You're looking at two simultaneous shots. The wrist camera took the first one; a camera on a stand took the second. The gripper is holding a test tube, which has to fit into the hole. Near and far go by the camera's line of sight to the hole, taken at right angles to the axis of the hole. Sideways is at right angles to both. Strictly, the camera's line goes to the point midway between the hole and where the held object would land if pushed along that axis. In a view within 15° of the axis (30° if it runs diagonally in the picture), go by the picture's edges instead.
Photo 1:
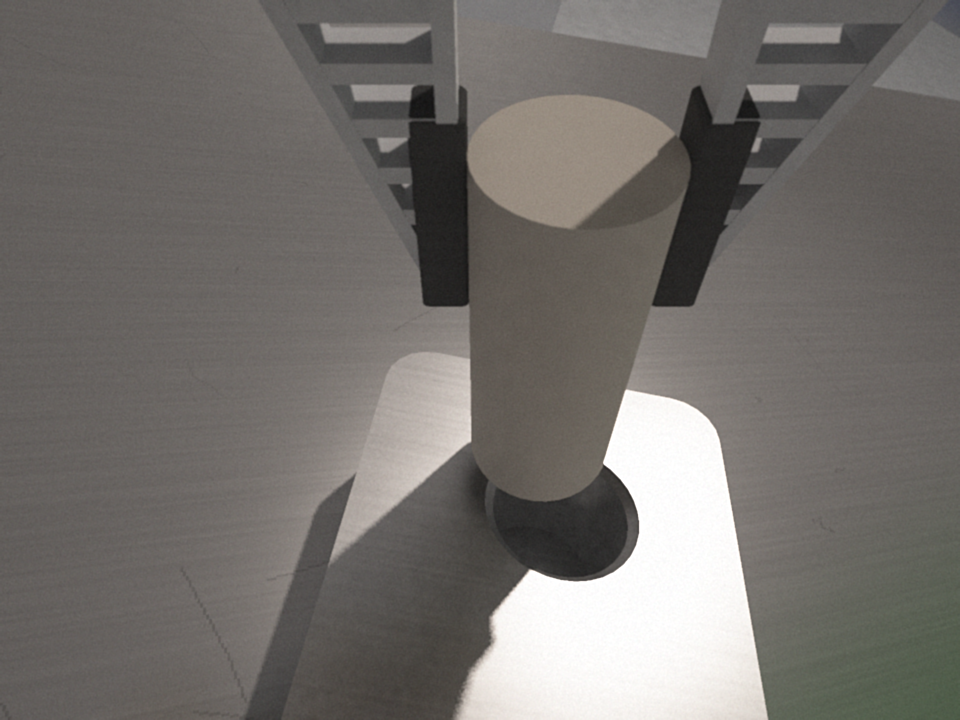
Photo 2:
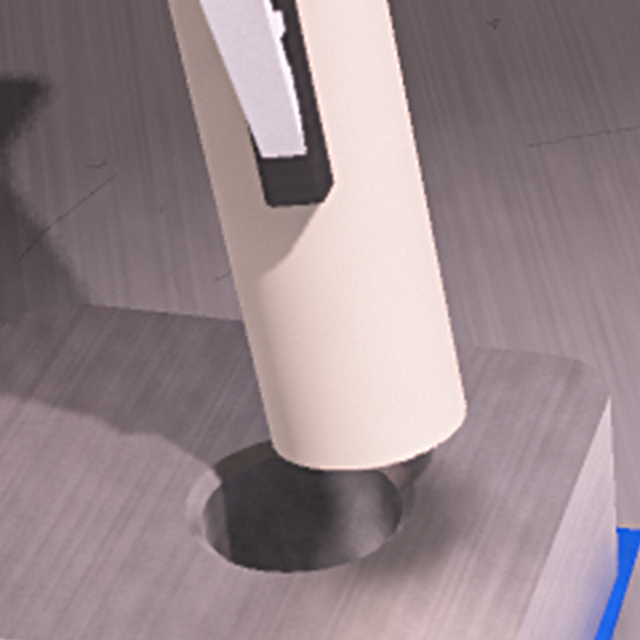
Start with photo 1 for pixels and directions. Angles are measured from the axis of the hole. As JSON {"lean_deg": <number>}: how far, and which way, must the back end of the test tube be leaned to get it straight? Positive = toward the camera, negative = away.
{"lean_deg": -9.9}
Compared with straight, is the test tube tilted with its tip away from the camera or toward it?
It's tilted with its tip away from the camera.
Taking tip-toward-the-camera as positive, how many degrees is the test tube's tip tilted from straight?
-9.9 degrees
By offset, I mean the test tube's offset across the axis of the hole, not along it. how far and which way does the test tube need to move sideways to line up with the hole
9.8 mm right
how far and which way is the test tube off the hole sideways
9.8 mm left
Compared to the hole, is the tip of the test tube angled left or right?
Right.
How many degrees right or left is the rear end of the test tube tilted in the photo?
5.5° left.
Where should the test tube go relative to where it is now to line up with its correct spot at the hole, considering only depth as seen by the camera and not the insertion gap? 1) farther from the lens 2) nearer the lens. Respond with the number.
2
